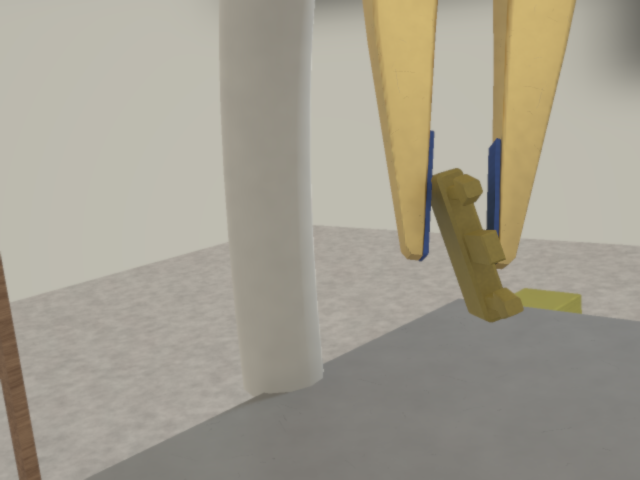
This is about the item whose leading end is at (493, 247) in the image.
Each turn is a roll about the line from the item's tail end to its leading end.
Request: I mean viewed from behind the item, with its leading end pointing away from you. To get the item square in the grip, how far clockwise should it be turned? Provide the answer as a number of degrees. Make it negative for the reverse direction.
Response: -26
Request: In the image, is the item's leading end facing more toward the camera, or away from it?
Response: toward
